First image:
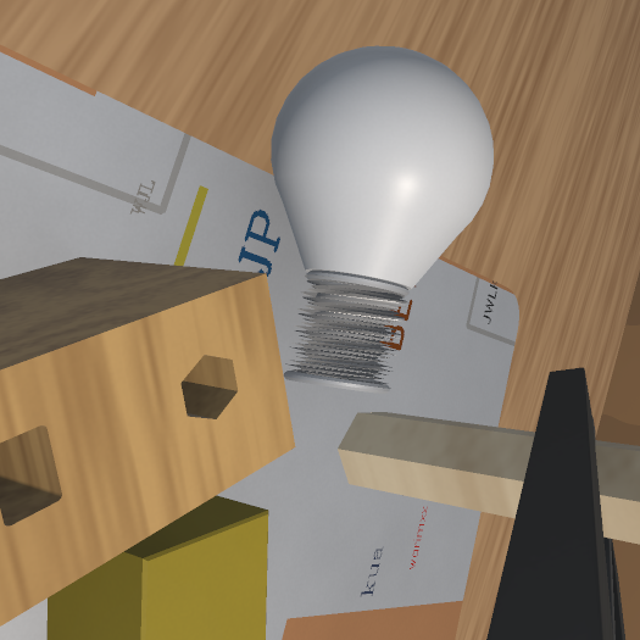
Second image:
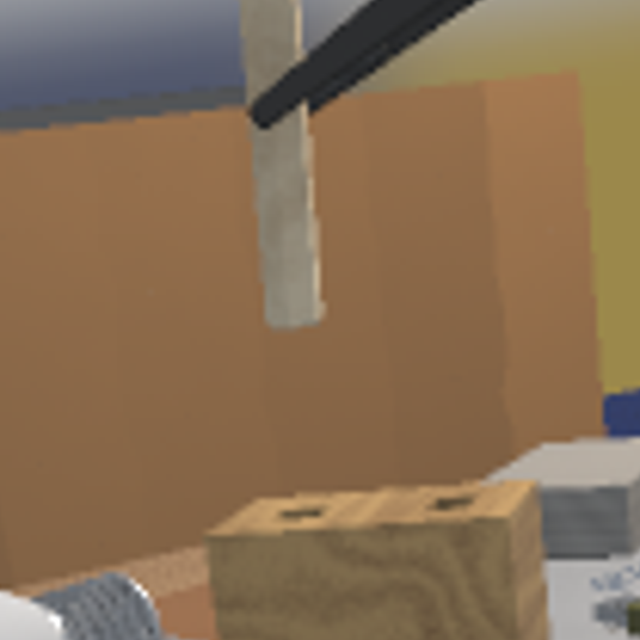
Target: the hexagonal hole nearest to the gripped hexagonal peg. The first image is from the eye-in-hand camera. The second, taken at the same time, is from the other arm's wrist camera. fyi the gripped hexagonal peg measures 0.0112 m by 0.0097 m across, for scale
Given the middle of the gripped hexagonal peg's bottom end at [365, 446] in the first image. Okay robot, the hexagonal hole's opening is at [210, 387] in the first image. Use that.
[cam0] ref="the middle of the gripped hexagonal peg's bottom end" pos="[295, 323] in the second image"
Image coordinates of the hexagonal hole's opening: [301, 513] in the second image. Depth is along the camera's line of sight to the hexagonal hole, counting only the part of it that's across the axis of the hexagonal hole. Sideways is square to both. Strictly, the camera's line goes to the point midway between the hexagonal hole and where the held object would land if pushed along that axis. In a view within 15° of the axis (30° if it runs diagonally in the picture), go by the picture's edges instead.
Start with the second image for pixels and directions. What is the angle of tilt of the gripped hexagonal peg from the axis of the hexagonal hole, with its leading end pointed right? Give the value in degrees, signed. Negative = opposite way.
-2

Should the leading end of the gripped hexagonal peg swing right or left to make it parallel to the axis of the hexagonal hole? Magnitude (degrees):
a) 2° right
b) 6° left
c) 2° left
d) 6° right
a

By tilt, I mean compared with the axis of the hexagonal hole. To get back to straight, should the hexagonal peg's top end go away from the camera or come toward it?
Away

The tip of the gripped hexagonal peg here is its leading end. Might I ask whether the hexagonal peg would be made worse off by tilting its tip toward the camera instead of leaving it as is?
No

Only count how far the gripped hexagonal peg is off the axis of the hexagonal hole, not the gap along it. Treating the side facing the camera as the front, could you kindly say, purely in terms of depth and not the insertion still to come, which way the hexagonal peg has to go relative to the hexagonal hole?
Toward the front

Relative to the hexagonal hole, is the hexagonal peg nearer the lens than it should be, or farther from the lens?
Farther

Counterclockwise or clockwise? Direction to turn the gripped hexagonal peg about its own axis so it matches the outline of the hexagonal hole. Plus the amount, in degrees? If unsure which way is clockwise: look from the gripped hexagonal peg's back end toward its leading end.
clockwise, 6°
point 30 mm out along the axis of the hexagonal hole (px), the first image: [344, 412]
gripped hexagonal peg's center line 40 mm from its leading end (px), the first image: [600, 486]
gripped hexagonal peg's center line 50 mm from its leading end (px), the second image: [272, 40]
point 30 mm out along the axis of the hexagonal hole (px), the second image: [281, 357]
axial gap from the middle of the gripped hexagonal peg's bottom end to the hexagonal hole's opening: 35.7 mm
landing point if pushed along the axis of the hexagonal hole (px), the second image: [317, 509]
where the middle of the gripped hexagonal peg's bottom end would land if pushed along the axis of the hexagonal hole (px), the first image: [201, 412]
